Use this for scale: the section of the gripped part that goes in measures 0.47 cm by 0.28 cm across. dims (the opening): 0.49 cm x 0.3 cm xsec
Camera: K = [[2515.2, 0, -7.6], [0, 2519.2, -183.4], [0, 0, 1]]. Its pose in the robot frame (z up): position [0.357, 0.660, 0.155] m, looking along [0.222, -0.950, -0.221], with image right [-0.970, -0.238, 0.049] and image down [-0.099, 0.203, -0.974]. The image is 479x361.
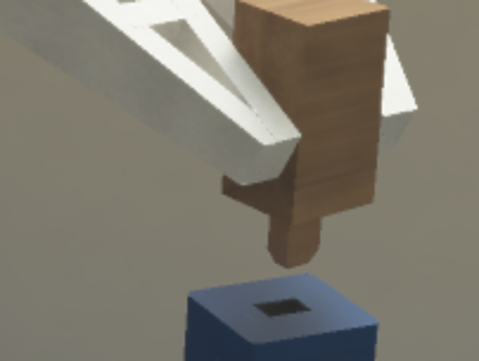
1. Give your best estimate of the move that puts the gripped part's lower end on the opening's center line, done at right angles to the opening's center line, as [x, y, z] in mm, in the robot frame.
[0.7, -0.9, 0.0]
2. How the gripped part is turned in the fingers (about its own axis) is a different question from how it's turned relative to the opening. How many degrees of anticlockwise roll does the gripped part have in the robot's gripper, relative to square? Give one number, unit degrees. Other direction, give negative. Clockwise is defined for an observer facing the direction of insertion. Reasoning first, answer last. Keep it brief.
Across its bottom, its midline runs from (285, 259) to (298, 266)
Square in the fingers, that would run from (285, 259) to (298, 266)
So it's rolled about 0°
Final answer: 0
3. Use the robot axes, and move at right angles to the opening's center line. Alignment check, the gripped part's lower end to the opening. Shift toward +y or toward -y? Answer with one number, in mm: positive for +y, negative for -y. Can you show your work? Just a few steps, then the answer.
Move to the right ≈ -0.6 mm, along [-1.00, -0.10, 0.00]
Move away from the viewer ≈ 1.0 mm, along [0.10, -1.00, 0.00]
y: -0.6 × -0.1 + 1.0 × -1.0 = -0.9 mm
Final answer: -0.9
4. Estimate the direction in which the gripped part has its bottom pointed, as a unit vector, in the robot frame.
[0.00, 0.00, -1.00]
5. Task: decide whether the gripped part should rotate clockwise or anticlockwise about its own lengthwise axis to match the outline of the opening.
clockwise
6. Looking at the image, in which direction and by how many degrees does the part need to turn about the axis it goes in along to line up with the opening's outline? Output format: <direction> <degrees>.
clockwise 13
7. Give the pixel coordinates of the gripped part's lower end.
(292, 262)
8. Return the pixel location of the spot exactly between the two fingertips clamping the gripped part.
(331, 146)
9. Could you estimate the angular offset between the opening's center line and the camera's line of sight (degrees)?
67°
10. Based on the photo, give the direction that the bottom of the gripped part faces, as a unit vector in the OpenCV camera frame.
[-0.05, 0.97, 0.22]
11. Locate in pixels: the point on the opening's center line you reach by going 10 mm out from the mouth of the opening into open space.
(289, 216)
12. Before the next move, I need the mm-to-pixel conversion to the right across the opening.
9.8
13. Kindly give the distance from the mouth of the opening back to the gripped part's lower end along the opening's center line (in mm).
5.4 mm
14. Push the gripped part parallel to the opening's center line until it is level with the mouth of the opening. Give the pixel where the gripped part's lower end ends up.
(288, 311)
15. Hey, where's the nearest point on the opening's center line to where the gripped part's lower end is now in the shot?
(286, 258)
